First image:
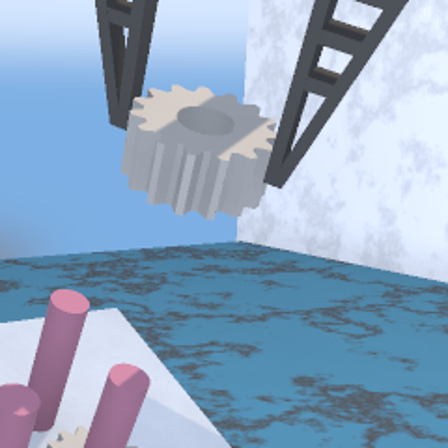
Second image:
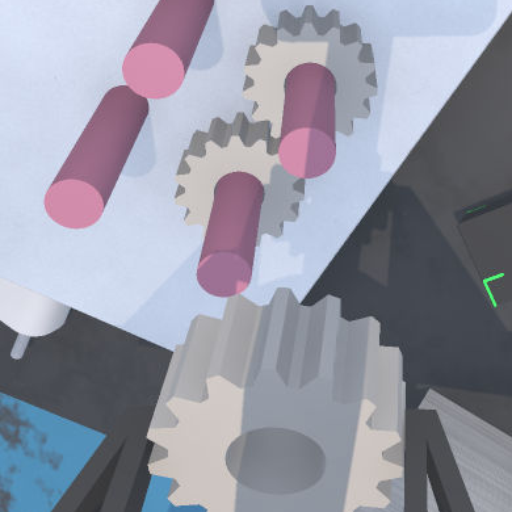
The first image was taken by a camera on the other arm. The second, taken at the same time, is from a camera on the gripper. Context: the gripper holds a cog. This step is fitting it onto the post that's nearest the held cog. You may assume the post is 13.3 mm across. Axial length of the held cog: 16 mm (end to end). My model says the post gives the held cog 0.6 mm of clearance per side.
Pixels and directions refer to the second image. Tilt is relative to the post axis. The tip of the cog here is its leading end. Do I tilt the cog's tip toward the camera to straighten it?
No.
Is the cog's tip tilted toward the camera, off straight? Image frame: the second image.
Yes.
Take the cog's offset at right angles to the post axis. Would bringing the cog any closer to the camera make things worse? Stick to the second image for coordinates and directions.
No
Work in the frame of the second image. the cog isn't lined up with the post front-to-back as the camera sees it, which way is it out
back, away from the camera
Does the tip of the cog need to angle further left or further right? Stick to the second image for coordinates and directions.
Further left
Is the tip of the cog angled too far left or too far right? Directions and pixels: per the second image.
Too far right
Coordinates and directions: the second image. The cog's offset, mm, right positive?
-1 mm
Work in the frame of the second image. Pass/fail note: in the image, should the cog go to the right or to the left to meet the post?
To the right
